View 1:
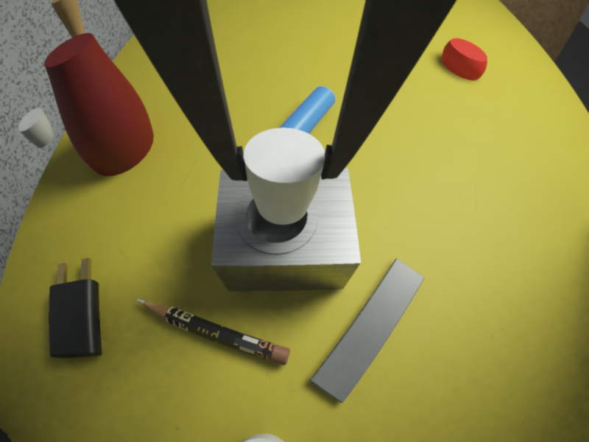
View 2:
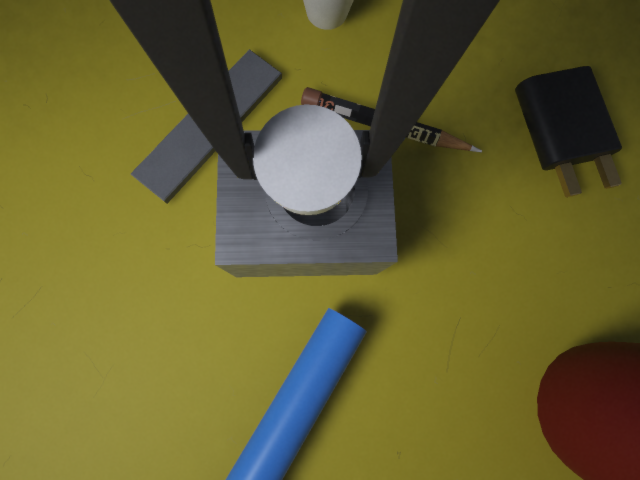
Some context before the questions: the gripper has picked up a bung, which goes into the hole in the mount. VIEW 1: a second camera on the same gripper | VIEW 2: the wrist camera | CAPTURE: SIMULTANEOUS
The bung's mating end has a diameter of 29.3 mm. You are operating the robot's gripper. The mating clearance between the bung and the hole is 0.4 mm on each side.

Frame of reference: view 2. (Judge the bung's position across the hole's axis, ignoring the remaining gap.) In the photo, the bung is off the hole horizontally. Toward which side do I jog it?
The right side
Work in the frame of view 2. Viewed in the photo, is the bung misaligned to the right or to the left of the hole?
Left
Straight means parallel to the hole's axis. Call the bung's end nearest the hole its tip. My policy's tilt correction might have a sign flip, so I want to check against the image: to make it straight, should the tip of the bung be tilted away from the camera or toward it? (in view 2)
The tip should be tilted toward the camera.
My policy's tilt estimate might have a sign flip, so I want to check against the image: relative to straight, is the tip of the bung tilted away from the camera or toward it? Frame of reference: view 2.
The tip is tilted away from the camera.
